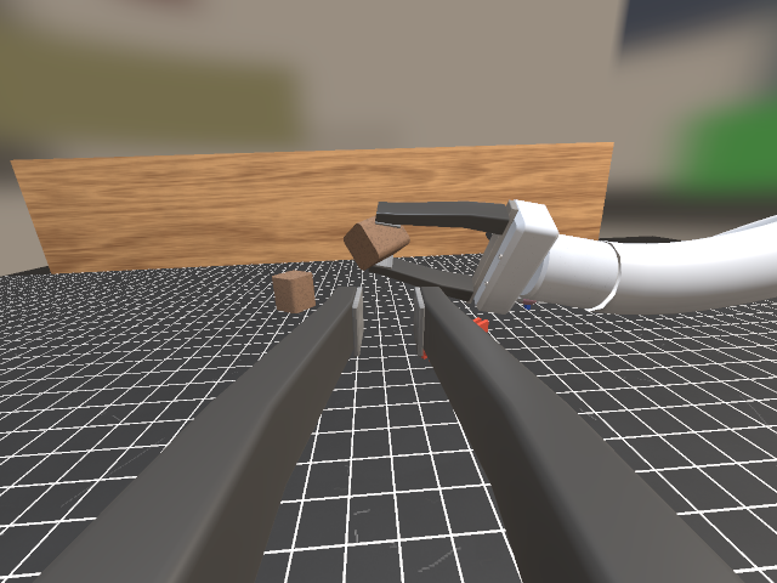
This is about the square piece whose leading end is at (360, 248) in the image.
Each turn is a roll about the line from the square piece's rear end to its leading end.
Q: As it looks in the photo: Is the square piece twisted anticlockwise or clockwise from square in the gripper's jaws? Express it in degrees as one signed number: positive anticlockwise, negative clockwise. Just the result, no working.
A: -32
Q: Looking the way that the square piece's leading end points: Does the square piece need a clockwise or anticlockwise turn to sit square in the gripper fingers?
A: Clockwise
